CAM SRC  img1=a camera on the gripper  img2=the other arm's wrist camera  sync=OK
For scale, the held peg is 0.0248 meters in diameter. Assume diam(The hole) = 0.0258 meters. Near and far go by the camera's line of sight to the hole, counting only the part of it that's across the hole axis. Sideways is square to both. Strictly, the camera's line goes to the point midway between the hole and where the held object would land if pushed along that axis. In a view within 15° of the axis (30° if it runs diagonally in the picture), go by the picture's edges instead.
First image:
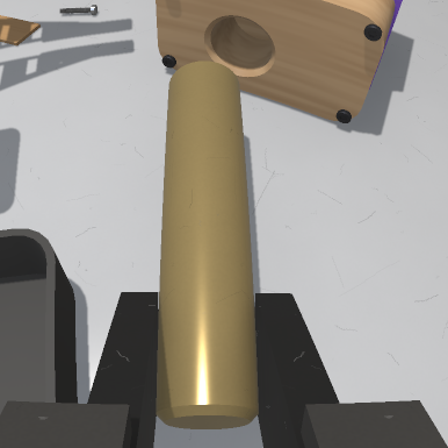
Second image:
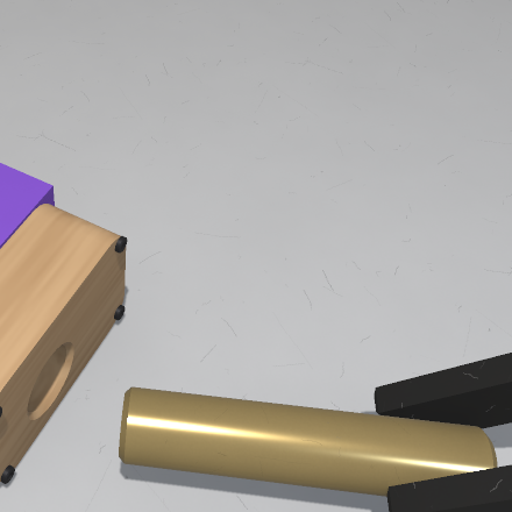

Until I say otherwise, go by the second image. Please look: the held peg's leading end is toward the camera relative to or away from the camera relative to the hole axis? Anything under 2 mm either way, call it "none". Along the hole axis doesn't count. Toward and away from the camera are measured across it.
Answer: Toward

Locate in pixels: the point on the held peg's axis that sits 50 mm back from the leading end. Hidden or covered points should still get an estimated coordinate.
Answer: [274, 442]

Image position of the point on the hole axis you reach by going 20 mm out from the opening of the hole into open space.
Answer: [100, 407]

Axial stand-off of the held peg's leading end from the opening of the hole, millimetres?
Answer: 29.8 mm

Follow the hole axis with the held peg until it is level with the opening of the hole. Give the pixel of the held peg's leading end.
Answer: [47, 383]

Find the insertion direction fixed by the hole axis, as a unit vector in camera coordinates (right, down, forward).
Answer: [-0.86, -0.37, 0.36]

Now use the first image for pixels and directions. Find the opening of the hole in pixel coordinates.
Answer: [239, 47]

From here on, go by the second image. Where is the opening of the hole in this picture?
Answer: [51, 380]

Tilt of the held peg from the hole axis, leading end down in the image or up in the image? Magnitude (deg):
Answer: Down, 21.2°

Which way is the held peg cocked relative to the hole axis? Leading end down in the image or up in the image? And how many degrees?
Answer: Down, 21.2°

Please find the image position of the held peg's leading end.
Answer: [122, 424]

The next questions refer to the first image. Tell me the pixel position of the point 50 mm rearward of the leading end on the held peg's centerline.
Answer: [205, 195]

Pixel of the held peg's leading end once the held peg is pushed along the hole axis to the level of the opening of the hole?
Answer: [233, 41]

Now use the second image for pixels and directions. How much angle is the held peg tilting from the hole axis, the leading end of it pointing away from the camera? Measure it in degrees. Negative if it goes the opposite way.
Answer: -10.0

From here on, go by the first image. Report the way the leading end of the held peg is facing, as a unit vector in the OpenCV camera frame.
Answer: [0.00, -0.93, 0.36]

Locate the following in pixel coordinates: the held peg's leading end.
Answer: [204, 84]

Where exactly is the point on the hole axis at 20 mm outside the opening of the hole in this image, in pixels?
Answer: [220, 74]
